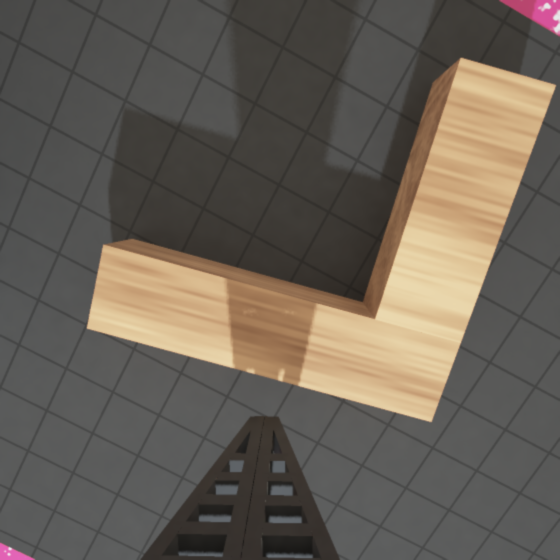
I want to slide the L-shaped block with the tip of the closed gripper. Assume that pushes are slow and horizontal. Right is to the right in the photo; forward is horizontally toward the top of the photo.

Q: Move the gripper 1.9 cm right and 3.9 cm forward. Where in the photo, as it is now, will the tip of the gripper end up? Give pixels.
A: [322, 315]

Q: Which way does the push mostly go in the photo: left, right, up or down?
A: up

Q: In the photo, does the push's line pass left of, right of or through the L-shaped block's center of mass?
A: Through it

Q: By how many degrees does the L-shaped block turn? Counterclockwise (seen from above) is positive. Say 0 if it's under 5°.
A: 0

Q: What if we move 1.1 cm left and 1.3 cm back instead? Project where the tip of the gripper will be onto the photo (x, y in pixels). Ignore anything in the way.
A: [234, 458]

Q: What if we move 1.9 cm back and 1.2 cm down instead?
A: [267, 453]

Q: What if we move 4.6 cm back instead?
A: [265, 540]

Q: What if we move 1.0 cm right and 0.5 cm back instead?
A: [294, 439]
